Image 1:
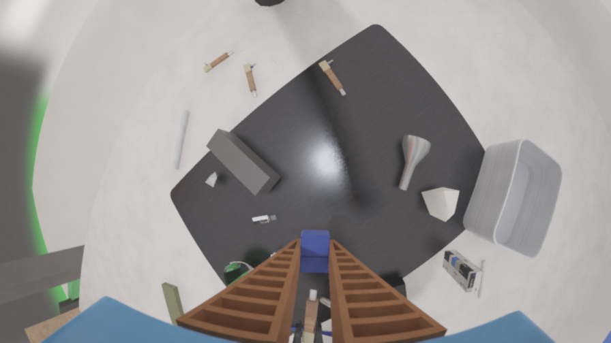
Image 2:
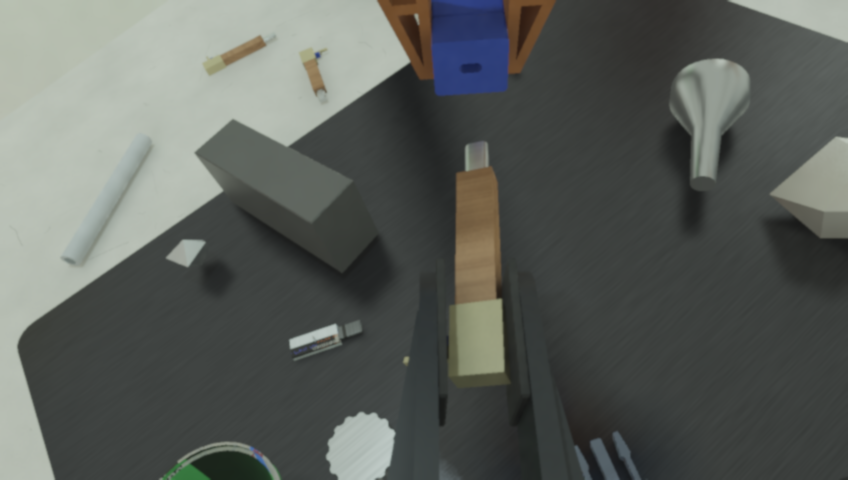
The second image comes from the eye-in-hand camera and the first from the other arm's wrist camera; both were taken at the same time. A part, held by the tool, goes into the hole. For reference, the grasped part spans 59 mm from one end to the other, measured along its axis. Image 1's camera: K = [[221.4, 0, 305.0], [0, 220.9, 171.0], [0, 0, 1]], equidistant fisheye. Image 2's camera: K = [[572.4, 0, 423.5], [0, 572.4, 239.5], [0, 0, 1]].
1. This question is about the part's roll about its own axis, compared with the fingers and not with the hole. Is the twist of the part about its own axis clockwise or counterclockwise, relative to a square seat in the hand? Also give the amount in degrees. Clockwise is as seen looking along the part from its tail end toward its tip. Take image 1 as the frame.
counterclockwise, 19°
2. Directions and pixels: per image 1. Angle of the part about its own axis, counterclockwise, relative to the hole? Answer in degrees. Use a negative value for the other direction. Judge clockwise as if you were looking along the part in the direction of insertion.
14
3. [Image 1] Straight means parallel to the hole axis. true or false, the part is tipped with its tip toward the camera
true
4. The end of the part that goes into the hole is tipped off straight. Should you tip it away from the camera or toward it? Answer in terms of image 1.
away
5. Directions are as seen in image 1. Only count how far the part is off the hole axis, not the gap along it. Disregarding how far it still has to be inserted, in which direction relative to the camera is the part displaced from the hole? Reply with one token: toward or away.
away
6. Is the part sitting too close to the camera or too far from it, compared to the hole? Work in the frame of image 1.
Too far
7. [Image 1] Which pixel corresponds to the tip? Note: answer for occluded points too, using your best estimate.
(313, 289)
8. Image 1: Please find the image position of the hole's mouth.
(314, 267)
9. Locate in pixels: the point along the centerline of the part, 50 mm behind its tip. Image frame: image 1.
(309, 334)
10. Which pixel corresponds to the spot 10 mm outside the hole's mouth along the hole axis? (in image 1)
(313, 279)
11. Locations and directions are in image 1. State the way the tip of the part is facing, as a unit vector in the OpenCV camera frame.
[0.06, -1.00, -0.02]
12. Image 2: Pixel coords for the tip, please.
(476, 145)
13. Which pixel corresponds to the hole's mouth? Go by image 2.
(470, 68)
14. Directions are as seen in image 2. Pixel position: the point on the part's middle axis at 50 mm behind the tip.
(479, 333)
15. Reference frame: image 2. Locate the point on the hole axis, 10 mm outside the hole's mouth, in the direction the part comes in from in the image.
(472, 93)
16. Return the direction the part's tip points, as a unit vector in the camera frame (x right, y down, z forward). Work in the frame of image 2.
[0.04, -0.82, 0.57]
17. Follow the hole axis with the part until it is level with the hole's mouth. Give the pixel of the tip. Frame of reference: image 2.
(472, 88)
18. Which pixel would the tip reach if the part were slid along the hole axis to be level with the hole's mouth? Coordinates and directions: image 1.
(314, 264)
